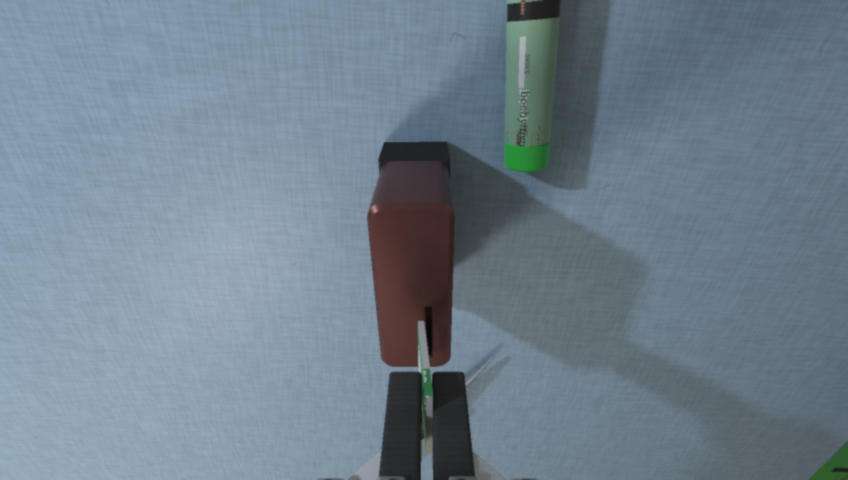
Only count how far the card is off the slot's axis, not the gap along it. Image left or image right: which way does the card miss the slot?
Image left

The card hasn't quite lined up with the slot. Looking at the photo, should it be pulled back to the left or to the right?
It should be pulled back to the right.

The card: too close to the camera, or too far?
Too far

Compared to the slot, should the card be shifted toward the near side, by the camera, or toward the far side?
Toward the near side, 2.5 mm.

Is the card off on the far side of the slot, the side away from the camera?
Yes

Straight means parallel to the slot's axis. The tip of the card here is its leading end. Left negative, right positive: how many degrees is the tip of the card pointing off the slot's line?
-5°

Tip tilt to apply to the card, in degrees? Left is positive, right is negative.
-5°

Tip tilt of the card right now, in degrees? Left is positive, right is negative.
+5°

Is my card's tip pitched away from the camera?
Yes.

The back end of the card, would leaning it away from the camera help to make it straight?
Yes
